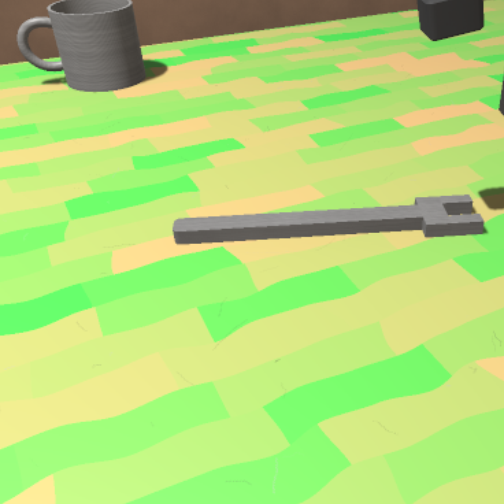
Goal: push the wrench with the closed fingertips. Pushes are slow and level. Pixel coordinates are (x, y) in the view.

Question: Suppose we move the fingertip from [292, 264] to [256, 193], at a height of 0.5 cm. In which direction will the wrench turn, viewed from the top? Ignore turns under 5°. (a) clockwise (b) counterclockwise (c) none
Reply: a
